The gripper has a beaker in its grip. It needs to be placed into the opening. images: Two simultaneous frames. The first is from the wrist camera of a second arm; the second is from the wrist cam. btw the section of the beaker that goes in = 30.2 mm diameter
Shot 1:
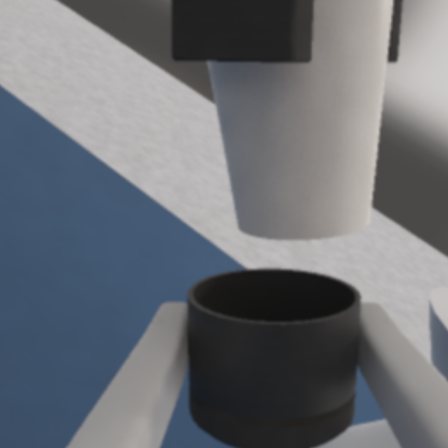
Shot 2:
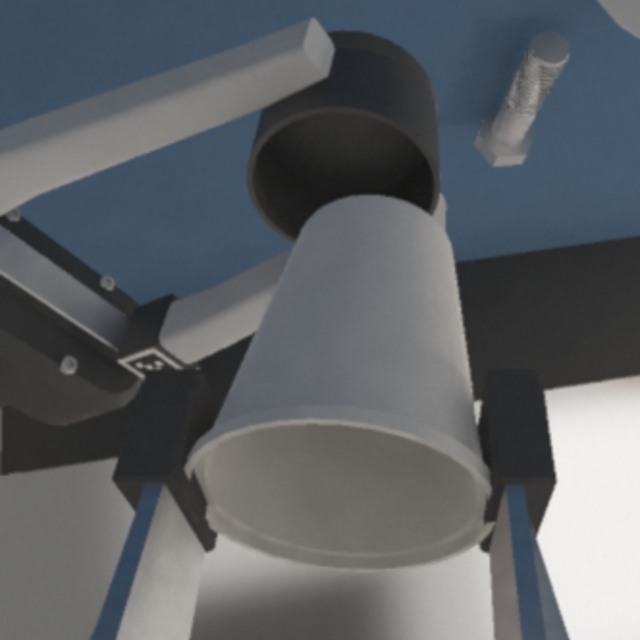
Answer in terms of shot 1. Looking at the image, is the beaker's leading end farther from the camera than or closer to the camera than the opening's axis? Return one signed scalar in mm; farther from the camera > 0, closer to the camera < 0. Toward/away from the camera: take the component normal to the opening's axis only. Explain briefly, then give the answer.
Shot 1: tip at (303, 222), opening at (273, 292)
Shot 2: tip at (375, 256), opening at (344, 189)
Let g be the gap along the axis, d the offset away from shot 1's camera, and s the offset to the right in shot 1
s ≈ 6.3 mm
In shot 1 it looks 16.4 mm out along the axis: 0.95 g + 0.32 d - 0.01 s = 16.4
In shot 2 it looks 7.3 mm across the axis (right is positive): 0.83 d + 0.56 s = 7.3
Solving: g = 15.8 mm, d = 4.5 mm
Answer: 4.5

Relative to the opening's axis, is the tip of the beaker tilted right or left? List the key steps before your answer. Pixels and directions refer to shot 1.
Tip at (303, 222)
30 mm back along its center line: (297, 89)
If it were straight, that would be at (307, 88)
The difference has a component of 9.6 px left
At about 4.59 px/mm, that's 9.6 / 4.59 = 2.1 mm
Its rear end leans asin(2.1 / 30) = 4° that way, so its tip points right
Answer: Right
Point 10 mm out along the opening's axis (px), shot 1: (274, 251)
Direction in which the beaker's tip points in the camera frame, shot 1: [0.06, 0.95, 0.30]
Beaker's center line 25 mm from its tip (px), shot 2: (361, 357)
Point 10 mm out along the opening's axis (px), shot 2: (340, 222)
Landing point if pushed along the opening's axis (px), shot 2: (377, 202)
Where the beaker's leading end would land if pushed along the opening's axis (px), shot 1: (300, 287)

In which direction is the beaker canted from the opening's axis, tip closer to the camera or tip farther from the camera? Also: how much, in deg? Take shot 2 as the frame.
2 degrees farther

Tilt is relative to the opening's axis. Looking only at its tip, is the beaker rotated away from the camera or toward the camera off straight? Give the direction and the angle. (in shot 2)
Away from the camera, 2°
